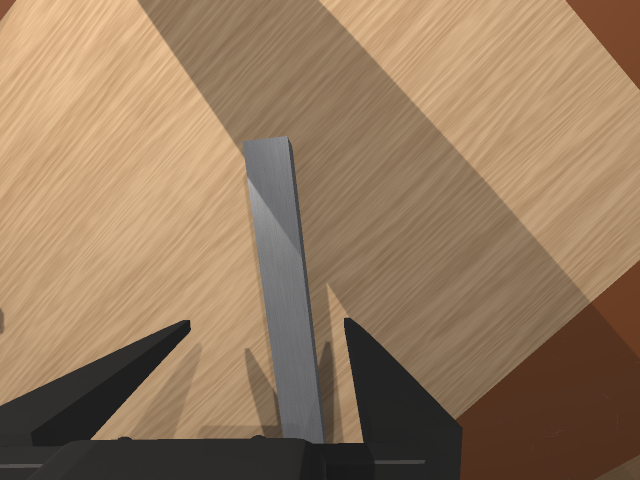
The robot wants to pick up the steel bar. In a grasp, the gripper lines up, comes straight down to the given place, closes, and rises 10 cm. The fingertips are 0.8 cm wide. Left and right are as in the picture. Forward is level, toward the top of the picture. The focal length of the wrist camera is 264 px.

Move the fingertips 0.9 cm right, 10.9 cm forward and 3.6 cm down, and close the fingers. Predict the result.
It swings in the fingers, since they grip too far from its center of mass.

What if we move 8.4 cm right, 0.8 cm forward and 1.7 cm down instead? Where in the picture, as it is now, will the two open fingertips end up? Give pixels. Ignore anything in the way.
[328, 302] and [469, 300]
